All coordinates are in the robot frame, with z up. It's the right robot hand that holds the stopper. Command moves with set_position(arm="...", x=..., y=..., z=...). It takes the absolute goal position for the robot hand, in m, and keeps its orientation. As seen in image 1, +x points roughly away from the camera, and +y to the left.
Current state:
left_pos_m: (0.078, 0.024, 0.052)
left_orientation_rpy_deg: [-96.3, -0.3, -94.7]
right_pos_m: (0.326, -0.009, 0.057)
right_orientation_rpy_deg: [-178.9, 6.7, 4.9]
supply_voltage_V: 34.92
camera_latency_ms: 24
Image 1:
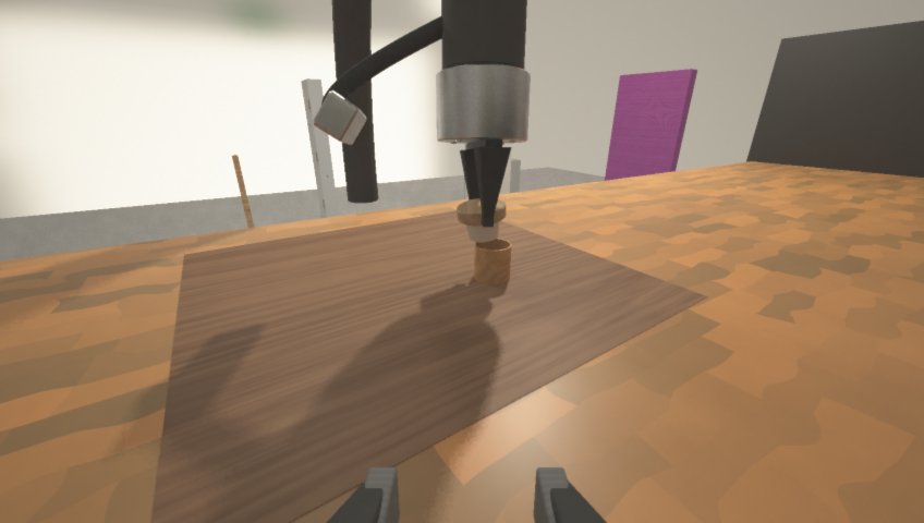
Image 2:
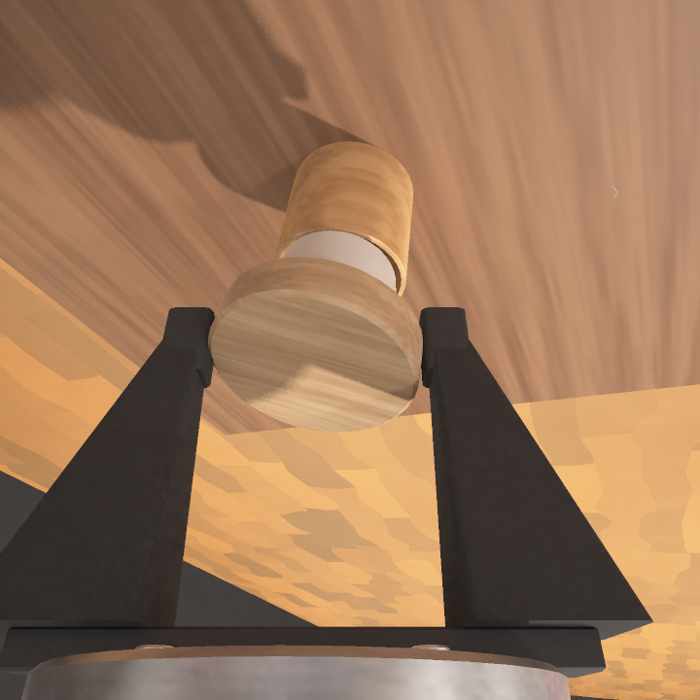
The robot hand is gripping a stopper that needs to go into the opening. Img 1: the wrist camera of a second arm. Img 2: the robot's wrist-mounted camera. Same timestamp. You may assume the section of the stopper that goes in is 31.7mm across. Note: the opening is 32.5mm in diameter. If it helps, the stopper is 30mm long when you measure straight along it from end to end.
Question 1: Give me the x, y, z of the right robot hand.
(0.326, -0.009, 0.057)
